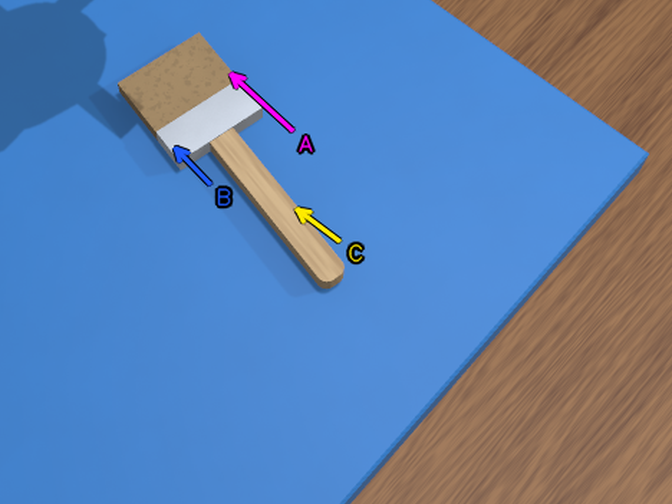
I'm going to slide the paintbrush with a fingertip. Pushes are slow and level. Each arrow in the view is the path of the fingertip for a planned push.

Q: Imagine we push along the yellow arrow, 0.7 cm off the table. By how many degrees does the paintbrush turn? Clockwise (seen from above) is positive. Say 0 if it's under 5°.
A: 0
